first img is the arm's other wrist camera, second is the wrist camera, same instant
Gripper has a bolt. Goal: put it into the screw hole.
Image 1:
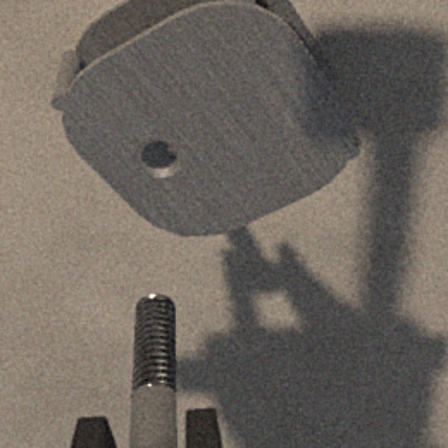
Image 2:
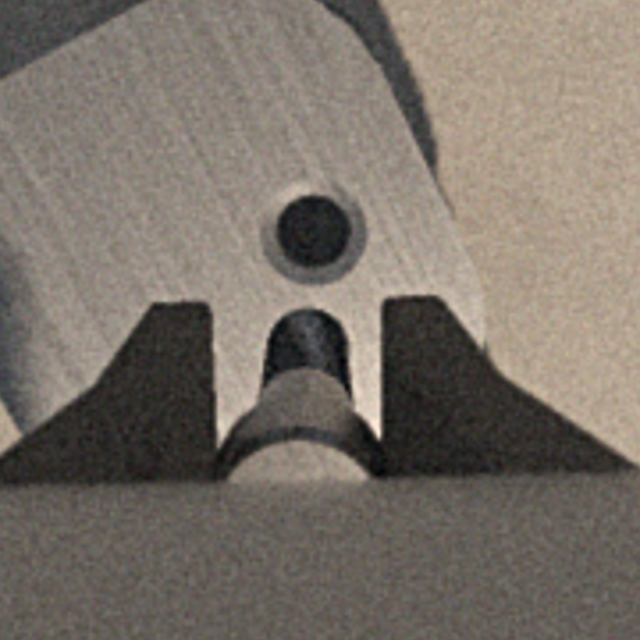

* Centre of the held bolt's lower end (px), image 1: [155, 306]
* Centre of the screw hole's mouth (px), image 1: [159, 158]
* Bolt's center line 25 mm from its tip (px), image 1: [153, 440]
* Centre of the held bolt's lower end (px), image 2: [308, 346]
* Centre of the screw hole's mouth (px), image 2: [313, 233]
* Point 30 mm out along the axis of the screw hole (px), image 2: [309, 295]
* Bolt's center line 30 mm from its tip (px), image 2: [301, 471]
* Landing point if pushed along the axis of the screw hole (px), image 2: [313, 245]
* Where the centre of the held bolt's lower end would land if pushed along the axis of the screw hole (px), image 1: [158, 153]
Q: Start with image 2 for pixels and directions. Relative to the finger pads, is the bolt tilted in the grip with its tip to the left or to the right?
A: Right
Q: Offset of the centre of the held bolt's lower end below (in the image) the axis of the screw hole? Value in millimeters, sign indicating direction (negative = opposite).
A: 1.5
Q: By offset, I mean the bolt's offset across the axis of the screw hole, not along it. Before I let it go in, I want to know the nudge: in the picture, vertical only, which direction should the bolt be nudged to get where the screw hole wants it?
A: Up
